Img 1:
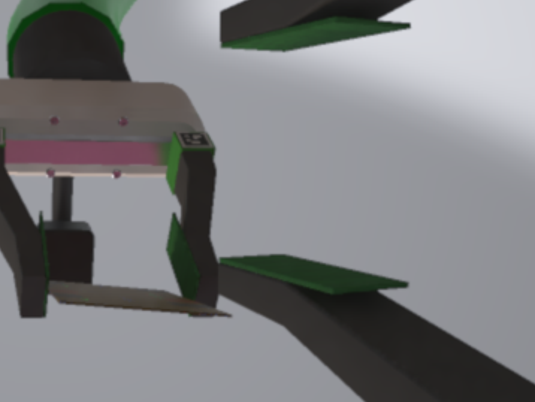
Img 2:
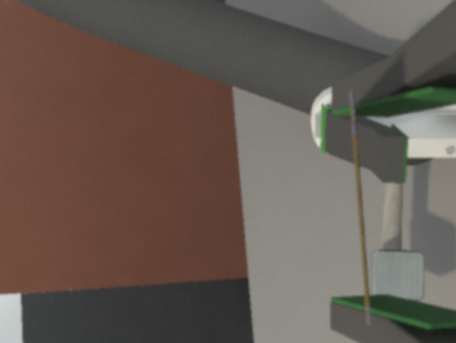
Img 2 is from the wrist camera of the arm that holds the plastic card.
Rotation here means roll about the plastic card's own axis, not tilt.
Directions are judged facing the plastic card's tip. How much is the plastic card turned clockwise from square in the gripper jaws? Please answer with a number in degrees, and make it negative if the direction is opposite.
5
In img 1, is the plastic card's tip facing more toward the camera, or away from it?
toward
